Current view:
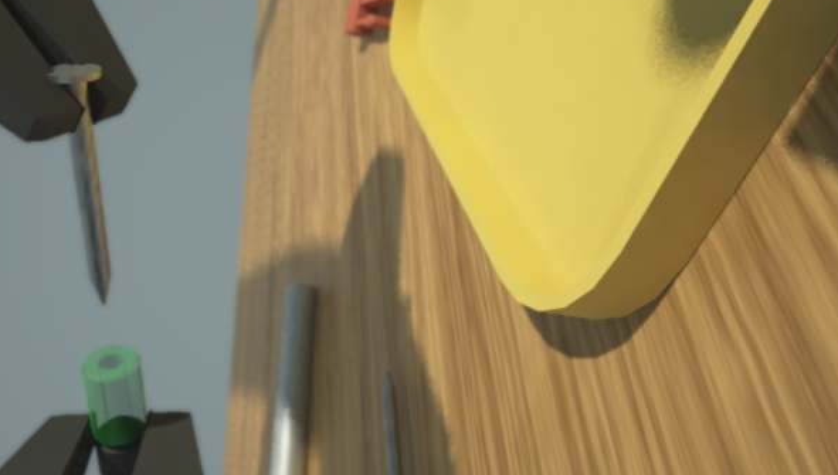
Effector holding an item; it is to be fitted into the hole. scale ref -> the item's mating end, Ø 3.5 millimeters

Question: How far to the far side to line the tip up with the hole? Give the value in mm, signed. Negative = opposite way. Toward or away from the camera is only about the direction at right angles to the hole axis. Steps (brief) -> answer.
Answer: Tip at x=103, y=304, hole at x=110, y=361
Gap along the axis ≈ 10.4 mm
Pushed straight in, it lands at x=111, y=356
Its miss has a component of 4.5 px to the far side
Scale that way ≈ 3.51 px/mm
Offset = 4.5 / 3.51 = 1.3 mm
Final answer: -1.3

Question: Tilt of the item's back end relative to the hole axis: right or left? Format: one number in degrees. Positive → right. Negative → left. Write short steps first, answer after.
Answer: Tip at x=103, y=304
30 mm back along its center line: x=79, y=125
If it were straight, that would be at x=77, y=125
The difference has a component of 2.0 px right
At about 7.25 px/mm, that's 2.0 / 7.25 = 0.3 mm
Its back end leans asin(0.3 / 30) = 1° that way, so its tip points left
Final answer: +1
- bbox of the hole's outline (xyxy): [98, 354, 123, 369]
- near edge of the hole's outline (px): x=111, y=368
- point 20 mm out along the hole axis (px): x=95, y=255
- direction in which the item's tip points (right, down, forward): [0.01, 0.90, 0.44]
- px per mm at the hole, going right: 6.2
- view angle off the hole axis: 54°
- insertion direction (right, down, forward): [0.01, 0.90, 0.44]
